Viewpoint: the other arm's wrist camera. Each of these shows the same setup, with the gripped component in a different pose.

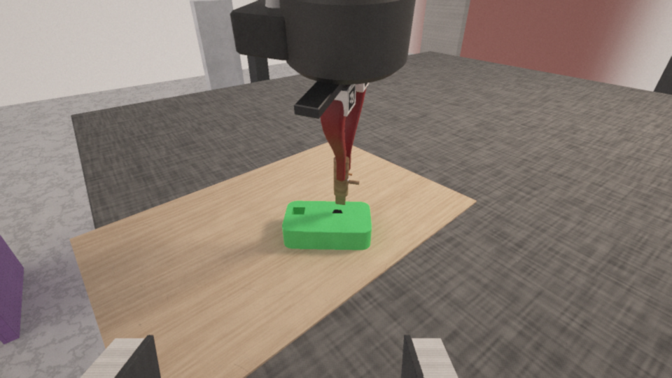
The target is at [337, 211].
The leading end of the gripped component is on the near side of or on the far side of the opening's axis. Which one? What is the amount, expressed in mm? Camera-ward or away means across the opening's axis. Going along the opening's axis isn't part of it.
0 mm

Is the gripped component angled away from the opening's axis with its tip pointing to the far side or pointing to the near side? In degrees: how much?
9° to the far side

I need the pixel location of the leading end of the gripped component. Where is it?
[340, 202]

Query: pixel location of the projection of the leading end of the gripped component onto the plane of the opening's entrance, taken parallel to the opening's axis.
[340, 211]

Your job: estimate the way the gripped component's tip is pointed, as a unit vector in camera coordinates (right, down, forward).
[0.01, 0.74, 0.67]

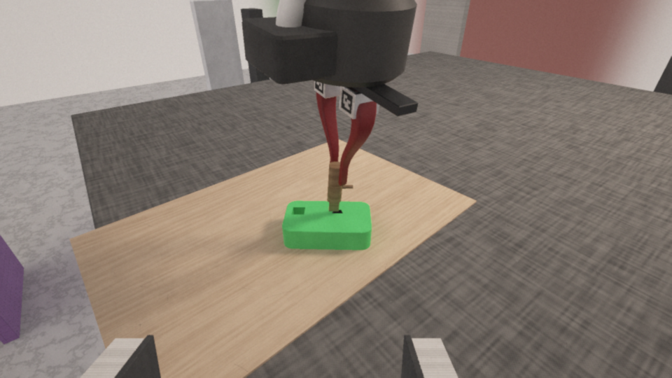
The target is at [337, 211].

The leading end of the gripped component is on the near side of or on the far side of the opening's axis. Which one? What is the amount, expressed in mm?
1 mm to the near side

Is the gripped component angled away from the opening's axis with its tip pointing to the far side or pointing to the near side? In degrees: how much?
6° to the far side

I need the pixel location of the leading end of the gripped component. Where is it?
[333, 209]

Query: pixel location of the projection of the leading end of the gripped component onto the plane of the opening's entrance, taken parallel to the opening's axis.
[333, 212]

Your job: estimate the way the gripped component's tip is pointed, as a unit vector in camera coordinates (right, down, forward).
[-0.05, 0.78, 0.62]

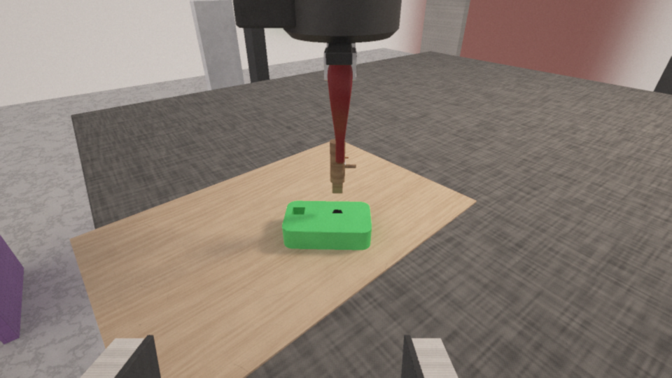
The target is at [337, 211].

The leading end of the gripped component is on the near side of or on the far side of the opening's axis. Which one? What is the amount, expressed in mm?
0 mm

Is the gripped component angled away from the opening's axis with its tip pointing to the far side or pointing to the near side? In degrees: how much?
0°

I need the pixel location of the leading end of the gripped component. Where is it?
[337, 191]

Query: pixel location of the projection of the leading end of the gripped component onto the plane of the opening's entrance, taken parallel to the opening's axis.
[337, 211]

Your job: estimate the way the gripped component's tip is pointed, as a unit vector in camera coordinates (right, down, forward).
[0.01, 0.84, 0.54]

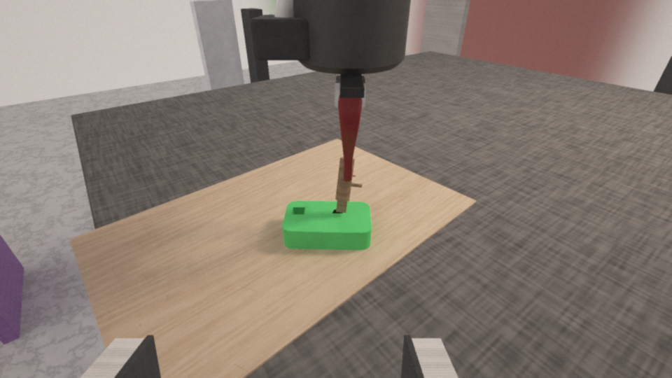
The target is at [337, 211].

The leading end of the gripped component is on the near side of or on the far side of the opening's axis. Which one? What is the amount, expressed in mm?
5 mm to the near side

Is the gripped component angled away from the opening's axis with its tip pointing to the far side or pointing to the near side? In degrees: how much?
16° to the near side

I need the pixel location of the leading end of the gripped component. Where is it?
[340, 211]

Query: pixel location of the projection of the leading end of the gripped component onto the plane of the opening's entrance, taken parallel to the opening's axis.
[340, 214]

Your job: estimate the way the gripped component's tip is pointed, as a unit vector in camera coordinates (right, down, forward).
[-0.11, 0.95, 0.29]

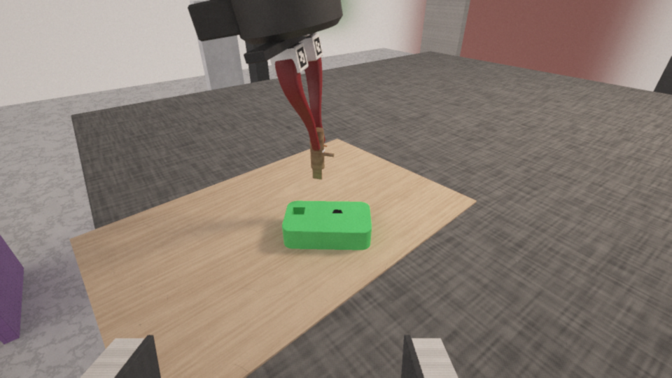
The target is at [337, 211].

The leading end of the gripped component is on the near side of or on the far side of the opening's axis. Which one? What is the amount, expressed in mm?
24 mm to the far side

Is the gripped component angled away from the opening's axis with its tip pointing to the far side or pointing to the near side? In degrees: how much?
0°

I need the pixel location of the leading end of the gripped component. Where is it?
[318, 177]

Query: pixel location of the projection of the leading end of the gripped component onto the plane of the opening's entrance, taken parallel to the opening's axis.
[318, 196]

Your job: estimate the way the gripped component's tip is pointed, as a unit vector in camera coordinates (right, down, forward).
[0.01, 0.84, 0.54]

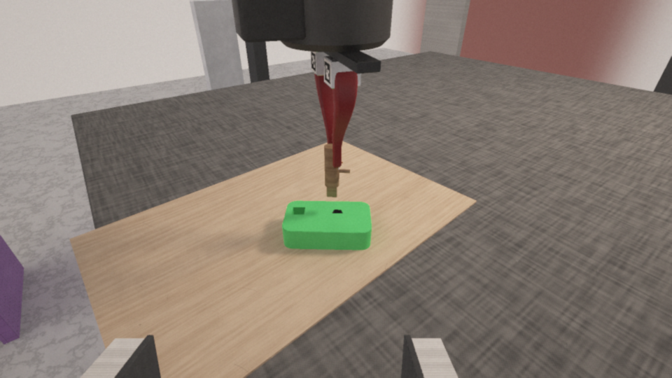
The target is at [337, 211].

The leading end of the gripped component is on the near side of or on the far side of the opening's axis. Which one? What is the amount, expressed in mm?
2 mm to the far side

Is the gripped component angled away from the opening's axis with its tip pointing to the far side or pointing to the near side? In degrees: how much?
0°

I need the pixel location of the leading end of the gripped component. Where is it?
[332, 195]

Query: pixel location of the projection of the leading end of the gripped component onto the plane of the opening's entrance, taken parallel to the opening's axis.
[332, 209]

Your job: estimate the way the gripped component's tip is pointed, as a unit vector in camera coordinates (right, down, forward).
[0.01, 0.84, 0.54]

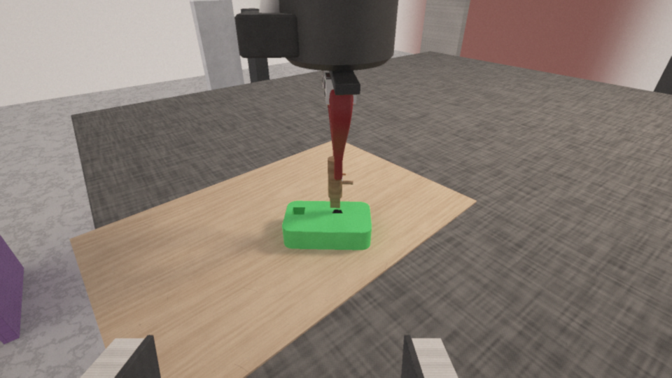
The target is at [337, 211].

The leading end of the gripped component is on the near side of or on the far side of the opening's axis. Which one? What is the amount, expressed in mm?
0 mm

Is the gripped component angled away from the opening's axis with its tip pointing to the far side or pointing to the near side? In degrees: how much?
0°

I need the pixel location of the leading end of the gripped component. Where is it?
[335, 206]

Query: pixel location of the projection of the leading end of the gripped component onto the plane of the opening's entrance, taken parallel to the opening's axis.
[335, 211]

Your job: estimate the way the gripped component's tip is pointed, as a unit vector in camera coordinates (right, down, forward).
[0.01, 0.84, 0.54]

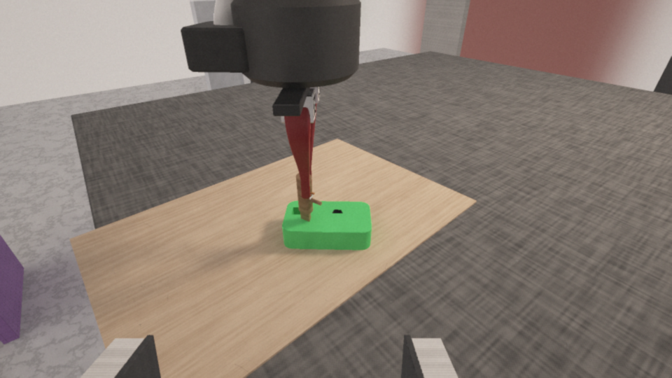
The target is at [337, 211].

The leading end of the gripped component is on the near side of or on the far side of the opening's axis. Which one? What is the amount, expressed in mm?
10 mm to the near side

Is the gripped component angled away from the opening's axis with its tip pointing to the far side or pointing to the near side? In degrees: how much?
10° to the far side

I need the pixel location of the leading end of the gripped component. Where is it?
[306, 218]

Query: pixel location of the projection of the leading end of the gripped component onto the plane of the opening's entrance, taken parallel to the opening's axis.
[306, 219]

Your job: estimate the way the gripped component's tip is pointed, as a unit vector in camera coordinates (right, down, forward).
[-0.01, 0.73, 0.68]
